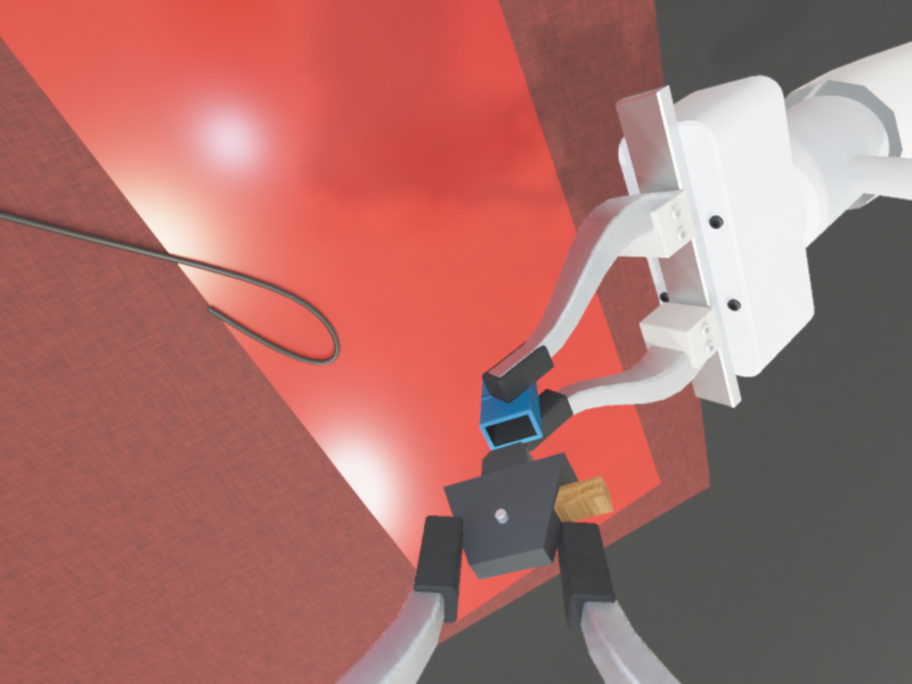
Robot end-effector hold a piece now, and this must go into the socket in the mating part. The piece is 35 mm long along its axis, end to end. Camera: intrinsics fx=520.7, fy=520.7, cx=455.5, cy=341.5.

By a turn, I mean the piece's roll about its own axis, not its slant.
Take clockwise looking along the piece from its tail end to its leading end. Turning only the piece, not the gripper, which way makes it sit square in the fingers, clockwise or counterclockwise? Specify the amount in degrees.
clockwise, 25°
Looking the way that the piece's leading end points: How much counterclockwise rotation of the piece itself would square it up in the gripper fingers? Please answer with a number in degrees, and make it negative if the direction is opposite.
-25
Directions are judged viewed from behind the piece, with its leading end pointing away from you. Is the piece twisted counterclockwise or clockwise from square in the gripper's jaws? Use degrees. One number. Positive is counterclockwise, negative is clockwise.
25
